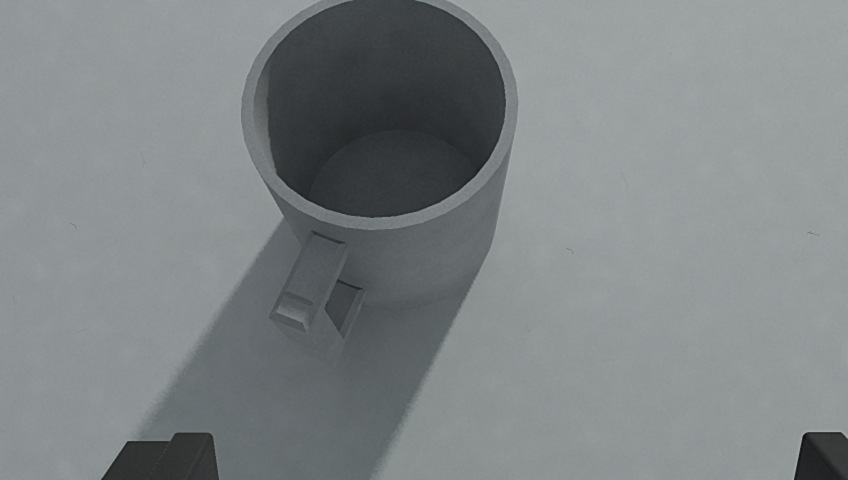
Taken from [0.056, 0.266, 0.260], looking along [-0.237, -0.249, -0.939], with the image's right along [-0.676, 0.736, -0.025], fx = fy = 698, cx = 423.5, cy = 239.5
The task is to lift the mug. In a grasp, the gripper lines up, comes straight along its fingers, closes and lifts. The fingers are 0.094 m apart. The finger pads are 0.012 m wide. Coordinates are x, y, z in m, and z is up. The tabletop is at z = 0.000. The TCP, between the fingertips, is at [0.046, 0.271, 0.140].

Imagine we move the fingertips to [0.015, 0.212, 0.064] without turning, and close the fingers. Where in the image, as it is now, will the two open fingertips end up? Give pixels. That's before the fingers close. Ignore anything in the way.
[242, 259] and [558, 257]

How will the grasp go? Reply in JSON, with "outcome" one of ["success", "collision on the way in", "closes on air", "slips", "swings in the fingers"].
{"outcome": "success"}

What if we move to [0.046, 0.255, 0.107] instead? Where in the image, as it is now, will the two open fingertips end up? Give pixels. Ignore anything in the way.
[217, 424] and [657, 424]

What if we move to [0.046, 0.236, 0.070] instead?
[211, 387] and [558, 386]

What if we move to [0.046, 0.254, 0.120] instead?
[191, 413] and [672, 412]

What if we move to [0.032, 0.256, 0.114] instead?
[257, 371] and [710, 370]

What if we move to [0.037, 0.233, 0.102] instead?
[186, 330] and [593, 328]

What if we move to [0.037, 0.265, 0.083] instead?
[300, 431] and [684, 431]
